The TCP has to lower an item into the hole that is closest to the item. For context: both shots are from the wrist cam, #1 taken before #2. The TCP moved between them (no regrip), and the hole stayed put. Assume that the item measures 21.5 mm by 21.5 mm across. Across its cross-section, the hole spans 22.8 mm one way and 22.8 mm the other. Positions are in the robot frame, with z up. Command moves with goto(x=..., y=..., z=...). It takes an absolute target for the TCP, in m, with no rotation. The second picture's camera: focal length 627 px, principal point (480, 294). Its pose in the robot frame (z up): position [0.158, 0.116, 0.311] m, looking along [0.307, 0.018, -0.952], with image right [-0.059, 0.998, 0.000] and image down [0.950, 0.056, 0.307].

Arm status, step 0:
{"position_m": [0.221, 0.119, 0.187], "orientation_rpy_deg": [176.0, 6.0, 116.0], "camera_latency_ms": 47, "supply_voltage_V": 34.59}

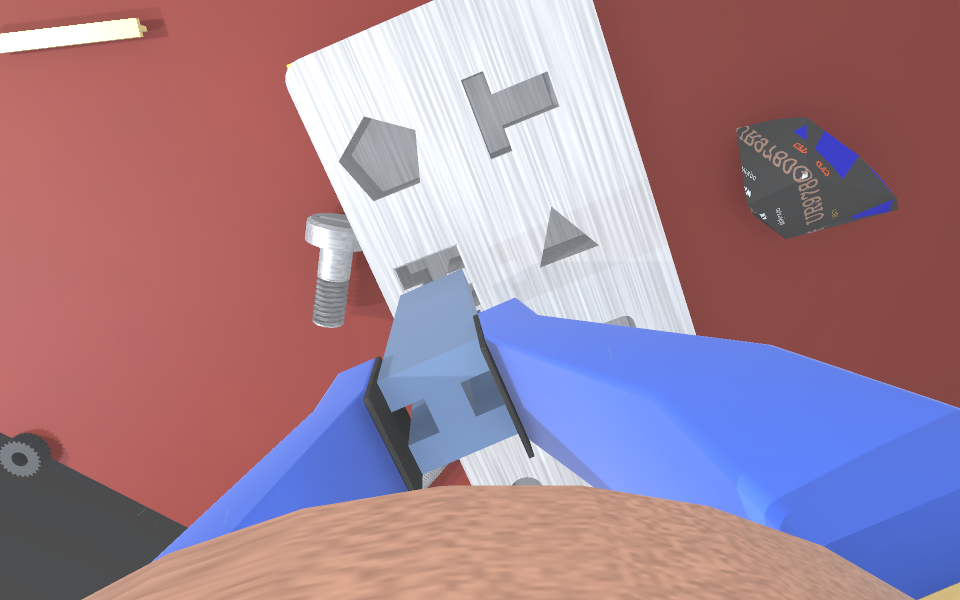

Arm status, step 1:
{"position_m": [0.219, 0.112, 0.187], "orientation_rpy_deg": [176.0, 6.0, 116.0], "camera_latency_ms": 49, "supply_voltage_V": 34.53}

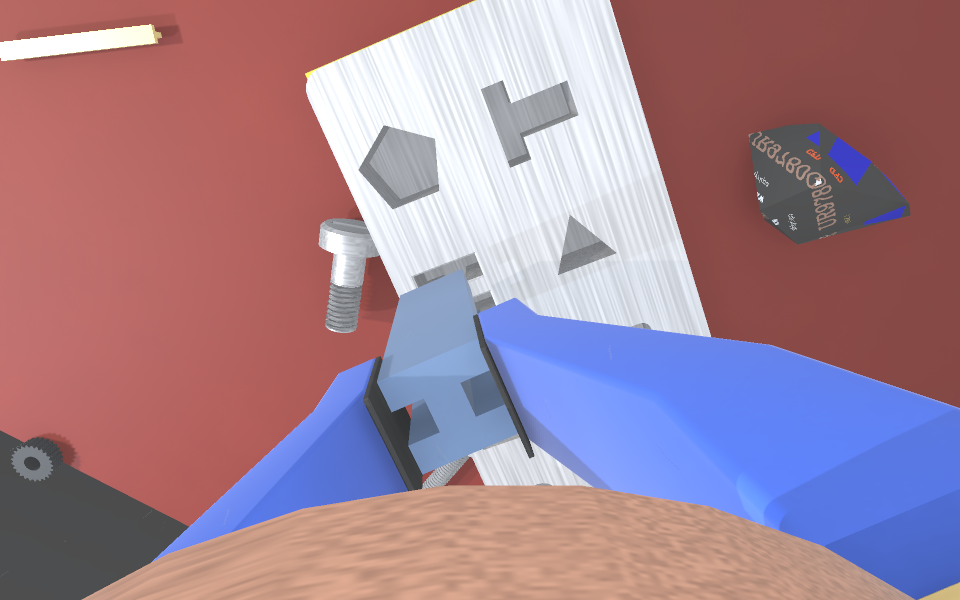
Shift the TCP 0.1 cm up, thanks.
goto(x=0.219, y=0.112, z=0.188)
